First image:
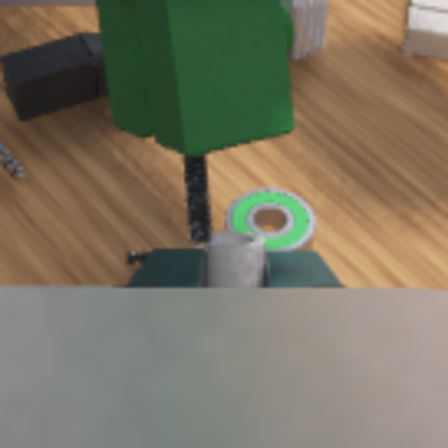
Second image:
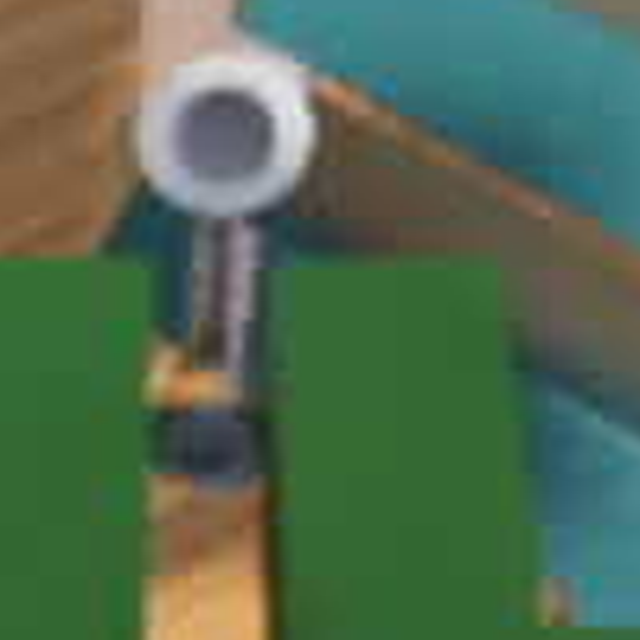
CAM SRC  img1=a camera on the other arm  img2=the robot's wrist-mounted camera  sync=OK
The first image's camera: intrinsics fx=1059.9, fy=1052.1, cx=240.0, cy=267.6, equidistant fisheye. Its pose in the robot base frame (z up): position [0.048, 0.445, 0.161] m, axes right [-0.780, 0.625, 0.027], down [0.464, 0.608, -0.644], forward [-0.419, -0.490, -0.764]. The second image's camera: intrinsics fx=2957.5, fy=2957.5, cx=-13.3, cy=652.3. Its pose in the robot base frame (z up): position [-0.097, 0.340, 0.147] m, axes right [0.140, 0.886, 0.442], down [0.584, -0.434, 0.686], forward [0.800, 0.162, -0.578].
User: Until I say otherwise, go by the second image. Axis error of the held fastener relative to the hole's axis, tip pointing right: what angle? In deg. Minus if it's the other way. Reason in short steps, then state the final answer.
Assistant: Tip at (224, 241)
10 mm back along its center line: (213, 368)
If it were straight, that would be at (228, 356)
The difference has a component of 15.1 px left
At about 24.77 px/mm, that's 15.1 / 24.77 = 0.6 mm
Its tail end leans asin(0.6 / 10) = 3° that way, so its tip points right
=> +3
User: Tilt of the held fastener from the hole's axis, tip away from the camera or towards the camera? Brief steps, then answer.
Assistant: Tip at (224, 241)
10 mm back along its center line: (213, 368)
If it were straight, that would be at (228, 356)
The difference has a component of 11.7 px away from the camera
At about 21.55 px/mm, that's 11.7 / 21.55 = 0.5 mm
Its tail end leans asin(0.5 / 10) = 3° that way, so its tip points towards the camera
=> Towards
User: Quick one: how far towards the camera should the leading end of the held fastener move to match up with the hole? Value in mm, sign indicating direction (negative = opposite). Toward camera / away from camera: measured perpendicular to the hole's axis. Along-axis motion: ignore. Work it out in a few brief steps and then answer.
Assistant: The second image: tip at (224, 241), hole at (224, 136)
The first image: tip at (201, 240), hole at (235, 239)
Let g be the gap along the axis, d the offset away from the second image's camera, and s the offset to the right in the second image
s ≈ -0.1 mm
In the second image it looks 4.5 mm out along the axis: 0.43 g + 0.9 d = 4.5
In the first image it looks -0.1 mm out along the axis: 0.96 g - 0.14 d - 0.23 s = -0.1
Solving: g = 0.6 mm, d = 4.7 mm
=> +4.7
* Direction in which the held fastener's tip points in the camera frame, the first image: [0.07, 0.96, 0.28]
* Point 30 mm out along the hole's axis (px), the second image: (236, 518)
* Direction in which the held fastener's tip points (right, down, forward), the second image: [0.11, -0.62, 0.78]
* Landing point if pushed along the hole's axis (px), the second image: (224, 235)
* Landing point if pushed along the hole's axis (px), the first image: (201, 244)
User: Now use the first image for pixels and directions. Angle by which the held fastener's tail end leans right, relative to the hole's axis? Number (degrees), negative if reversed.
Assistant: -4
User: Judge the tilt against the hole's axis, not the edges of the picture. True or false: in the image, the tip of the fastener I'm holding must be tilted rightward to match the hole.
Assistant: False
